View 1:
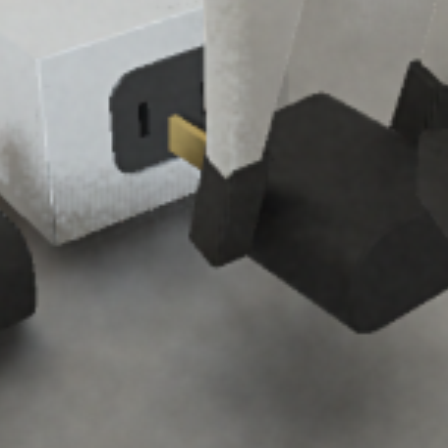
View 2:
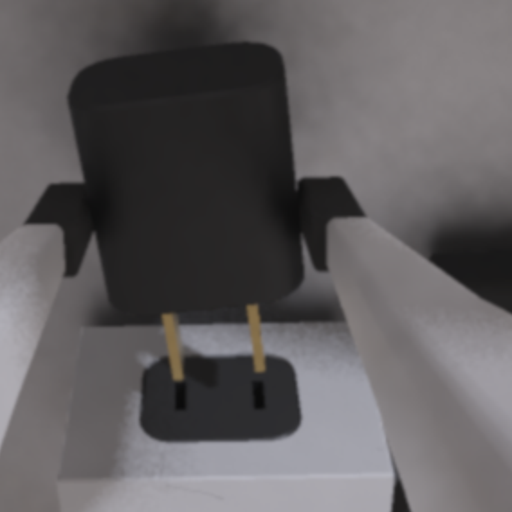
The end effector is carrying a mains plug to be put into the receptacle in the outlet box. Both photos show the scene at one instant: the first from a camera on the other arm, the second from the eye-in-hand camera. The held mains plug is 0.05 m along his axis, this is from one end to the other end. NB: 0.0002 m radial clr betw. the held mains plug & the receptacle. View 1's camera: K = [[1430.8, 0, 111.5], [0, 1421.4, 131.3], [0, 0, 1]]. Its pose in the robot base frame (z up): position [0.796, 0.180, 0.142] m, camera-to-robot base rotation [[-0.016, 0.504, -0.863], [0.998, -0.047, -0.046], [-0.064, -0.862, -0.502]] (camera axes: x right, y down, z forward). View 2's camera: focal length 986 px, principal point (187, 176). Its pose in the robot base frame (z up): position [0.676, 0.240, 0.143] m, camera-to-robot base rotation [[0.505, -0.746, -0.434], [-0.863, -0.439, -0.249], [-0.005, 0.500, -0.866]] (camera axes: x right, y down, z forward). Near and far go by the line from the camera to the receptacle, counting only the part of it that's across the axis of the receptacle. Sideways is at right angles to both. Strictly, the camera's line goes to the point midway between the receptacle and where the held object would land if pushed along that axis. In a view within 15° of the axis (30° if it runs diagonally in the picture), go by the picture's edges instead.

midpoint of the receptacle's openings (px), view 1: (175, 108)
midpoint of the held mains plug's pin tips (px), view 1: (200, 118)
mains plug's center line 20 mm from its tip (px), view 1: (283, 169)
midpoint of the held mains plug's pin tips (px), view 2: (219, 364)
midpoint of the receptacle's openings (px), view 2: (219, 395)
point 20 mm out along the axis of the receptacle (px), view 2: (217, 296)
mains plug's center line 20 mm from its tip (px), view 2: (203, 257)
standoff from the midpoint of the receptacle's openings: 8 mm
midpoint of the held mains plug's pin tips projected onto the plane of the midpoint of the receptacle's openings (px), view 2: (219, 402)
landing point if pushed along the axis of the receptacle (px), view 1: (174, 100)

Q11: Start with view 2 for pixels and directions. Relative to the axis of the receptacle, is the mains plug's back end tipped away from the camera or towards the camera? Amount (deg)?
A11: 3° away

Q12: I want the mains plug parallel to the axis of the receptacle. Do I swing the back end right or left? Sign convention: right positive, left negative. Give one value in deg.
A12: 6

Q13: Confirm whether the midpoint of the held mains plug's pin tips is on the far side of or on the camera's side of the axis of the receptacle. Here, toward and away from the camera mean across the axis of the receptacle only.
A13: camera's side

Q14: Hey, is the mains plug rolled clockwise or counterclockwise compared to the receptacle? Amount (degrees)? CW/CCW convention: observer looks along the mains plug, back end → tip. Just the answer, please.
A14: 0°

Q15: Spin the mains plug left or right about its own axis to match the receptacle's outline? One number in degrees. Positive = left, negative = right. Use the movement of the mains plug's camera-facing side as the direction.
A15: 0
